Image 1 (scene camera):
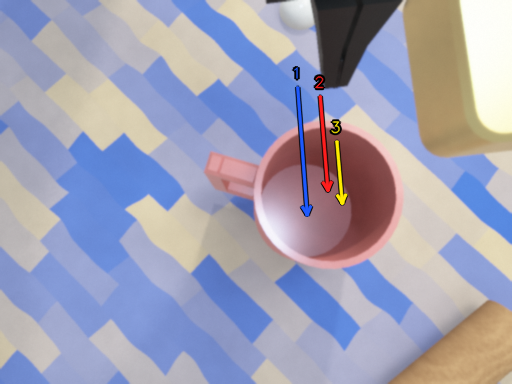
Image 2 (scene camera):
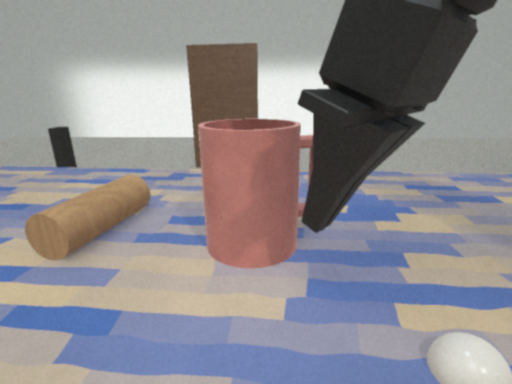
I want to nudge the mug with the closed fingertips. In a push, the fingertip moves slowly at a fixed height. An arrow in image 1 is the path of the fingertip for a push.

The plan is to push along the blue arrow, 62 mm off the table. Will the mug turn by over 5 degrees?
No.
